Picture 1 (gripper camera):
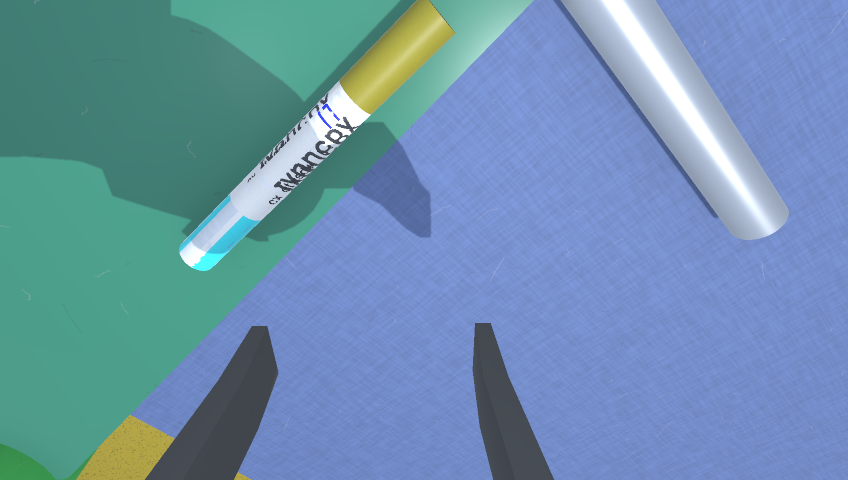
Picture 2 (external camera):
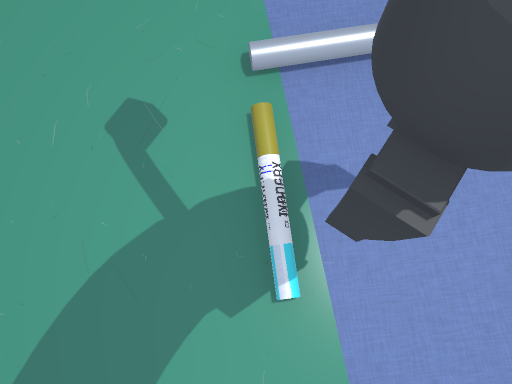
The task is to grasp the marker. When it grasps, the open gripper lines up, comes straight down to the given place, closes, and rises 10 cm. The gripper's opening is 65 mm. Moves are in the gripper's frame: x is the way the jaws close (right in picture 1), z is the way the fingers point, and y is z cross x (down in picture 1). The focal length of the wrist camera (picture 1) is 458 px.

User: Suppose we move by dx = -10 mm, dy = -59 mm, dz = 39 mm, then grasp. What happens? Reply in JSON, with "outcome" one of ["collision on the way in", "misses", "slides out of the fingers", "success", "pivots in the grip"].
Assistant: {"outcome": "misses"}
